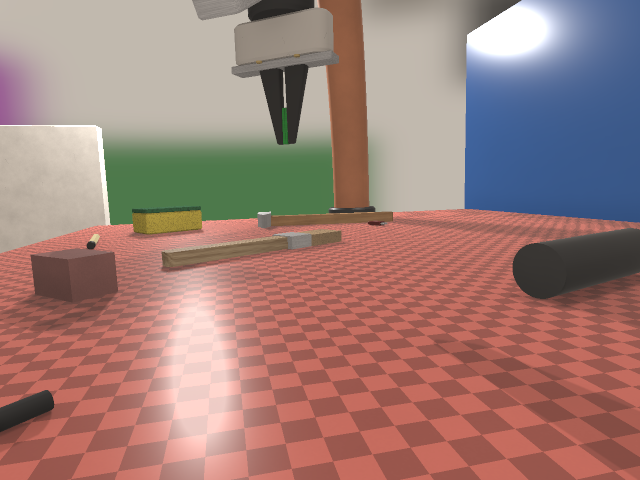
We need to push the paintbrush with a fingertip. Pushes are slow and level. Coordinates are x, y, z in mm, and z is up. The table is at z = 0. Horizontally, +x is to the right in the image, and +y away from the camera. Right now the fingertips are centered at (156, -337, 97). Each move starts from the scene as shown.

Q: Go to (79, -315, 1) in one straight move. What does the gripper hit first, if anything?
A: The paintbrush

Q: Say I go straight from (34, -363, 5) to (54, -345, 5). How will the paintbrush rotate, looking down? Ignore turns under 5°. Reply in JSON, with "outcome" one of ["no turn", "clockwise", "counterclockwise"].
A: {"outcome": "no turn"}

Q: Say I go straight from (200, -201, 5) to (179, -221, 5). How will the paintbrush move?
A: It slides along with almost no turn.

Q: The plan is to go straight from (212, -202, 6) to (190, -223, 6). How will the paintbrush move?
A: It slides along with almost no turn.

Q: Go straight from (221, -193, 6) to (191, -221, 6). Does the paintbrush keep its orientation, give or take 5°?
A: Yes.
